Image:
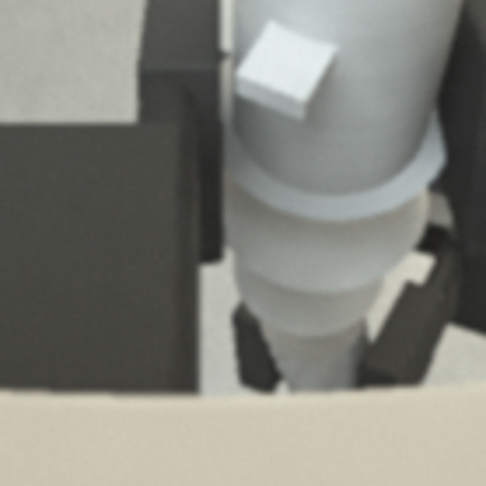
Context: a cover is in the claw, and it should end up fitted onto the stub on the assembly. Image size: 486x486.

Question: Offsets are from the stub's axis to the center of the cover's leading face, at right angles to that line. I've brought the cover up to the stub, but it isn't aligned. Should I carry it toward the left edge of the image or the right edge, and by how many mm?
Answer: The left edge, 1.6 mm

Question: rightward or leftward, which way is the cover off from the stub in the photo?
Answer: rightward

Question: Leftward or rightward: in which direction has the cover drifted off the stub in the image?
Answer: Rightward

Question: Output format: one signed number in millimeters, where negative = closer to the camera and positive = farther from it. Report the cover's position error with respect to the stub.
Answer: -1.1

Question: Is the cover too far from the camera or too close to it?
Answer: Too close to the camera, by 1.1 mm.

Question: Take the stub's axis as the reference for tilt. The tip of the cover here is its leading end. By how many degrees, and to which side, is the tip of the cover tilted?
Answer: 10° to the left

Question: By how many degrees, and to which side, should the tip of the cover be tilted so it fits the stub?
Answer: 10° to the right

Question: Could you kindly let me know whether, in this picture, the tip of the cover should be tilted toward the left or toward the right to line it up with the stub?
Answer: The tip should be tilted toward the right.
